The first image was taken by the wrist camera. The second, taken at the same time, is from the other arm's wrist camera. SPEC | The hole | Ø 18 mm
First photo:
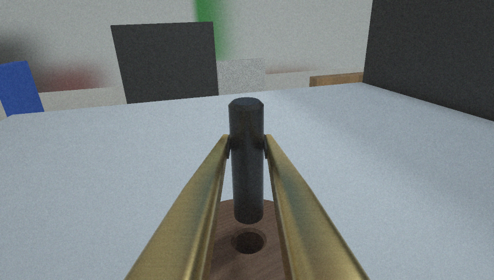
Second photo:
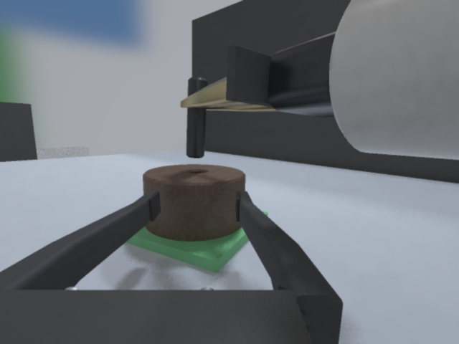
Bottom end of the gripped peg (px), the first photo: [248, 216]
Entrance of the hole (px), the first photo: [248, 240]
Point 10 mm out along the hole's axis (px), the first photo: [248, 226]
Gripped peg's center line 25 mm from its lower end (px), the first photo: [247, 181]
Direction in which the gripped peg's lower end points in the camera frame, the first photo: [0.02, 0.91, 0.42]
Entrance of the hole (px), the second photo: [197, 171]
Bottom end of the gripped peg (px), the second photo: [195, 157]
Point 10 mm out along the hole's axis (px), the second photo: [197, 160]
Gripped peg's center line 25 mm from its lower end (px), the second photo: [196, 130]
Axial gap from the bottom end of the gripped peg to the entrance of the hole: 13 mm
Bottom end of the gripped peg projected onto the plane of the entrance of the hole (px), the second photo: [195, 170]
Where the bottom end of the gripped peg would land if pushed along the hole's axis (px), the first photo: [249, 233]
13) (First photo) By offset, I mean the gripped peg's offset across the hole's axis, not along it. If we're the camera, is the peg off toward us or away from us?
away from us
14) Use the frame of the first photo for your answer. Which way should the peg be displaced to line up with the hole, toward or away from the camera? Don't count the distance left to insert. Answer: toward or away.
toward
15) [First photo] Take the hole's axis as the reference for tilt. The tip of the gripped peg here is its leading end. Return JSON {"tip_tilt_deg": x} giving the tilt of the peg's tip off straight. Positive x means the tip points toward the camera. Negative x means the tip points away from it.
{"tip_tilt_deg": -2}
